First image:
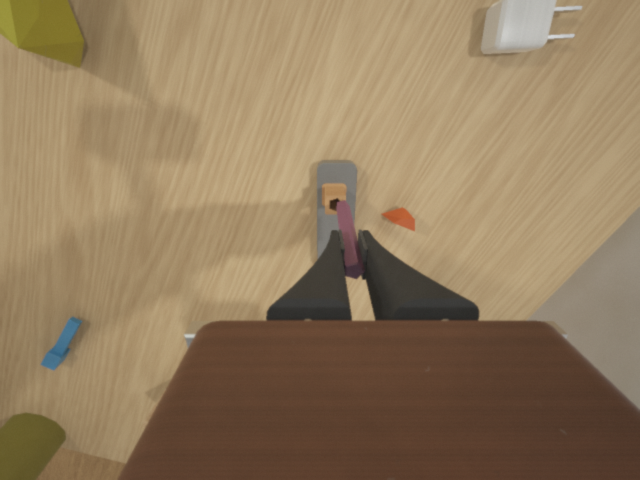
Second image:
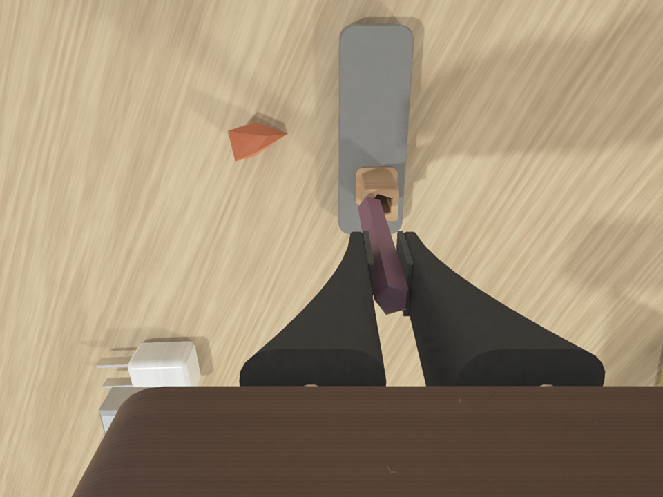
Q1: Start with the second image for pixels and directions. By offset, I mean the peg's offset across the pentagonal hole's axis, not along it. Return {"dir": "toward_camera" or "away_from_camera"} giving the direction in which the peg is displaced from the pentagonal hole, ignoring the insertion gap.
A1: {"dir": "toward_camera"}
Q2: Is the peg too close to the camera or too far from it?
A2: Too close
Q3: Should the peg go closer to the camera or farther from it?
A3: Farther
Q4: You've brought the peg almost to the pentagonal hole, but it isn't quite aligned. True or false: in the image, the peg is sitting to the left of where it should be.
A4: True
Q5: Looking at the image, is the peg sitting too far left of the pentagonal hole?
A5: Yes
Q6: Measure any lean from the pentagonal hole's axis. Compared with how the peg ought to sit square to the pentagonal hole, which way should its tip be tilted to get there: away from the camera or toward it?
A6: Toward it
